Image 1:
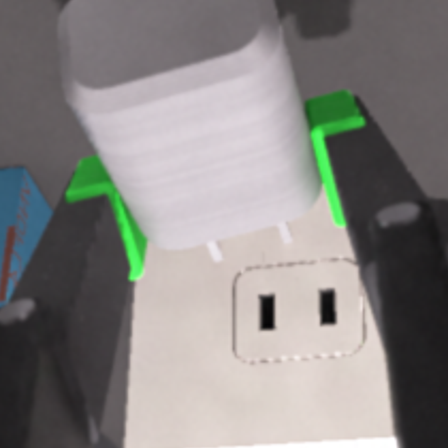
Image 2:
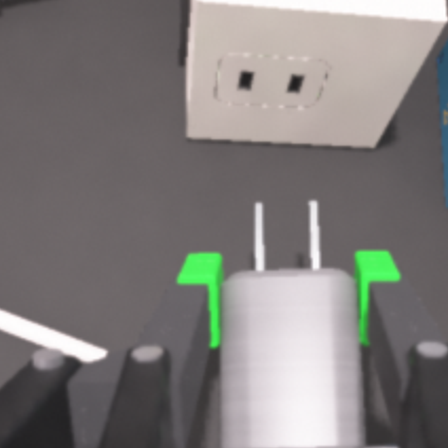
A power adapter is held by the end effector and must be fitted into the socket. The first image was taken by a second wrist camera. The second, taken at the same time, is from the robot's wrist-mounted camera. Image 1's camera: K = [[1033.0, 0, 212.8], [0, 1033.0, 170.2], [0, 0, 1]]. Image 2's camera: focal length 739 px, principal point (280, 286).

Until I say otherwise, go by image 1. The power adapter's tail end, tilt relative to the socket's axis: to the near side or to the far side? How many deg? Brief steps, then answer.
If it were straight, the power adapter would be seen about 31° from end-on
It's seen about 33° from end-on
Its tail end leans 33 - 31 = 2° to the far side, so its tip points to the near side
Answer: far side, 2 degrees
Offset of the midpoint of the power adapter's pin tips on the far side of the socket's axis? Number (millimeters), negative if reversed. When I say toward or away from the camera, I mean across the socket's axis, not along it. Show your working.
Image 1: tip at (251, 238), socket at (297, 309)
Image 2: tip at (285, 206), socket at (270, 82)
Let g be the gap along the axis, d the offset away from image 1's camera, and s the offset to the right in image 1
s ≈ -2.9 mm
In image 1 it looks 14.7 mm out along the axis: 0.45 g + 0.89 d + 0.01 s = 14.7
In image 2 it looks 28.3 mm out along the axis: 0.83 g + 0.54 d + 0.09 s = 28.3
Solving: g = 35.2 mm, d = -1.3 mm
Answer: -1.3
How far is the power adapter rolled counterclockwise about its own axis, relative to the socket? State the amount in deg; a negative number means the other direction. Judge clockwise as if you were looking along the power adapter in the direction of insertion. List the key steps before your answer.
Across its tip, its midline runs from (213, 248) to (289, 228)
Matched to the socket, that would run from (212, 242) to (290, 234)
So it's rolled about 10° counterclockwise
Answer: 10
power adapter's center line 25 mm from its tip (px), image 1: (218, 159)
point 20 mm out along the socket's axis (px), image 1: (279, 265)
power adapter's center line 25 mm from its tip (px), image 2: (289, 309)
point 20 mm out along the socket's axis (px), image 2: (273, 153)
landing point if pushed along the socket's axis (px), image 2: (281, 78)
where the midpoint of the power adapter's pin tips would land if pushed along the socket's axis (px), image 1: (286, 319)
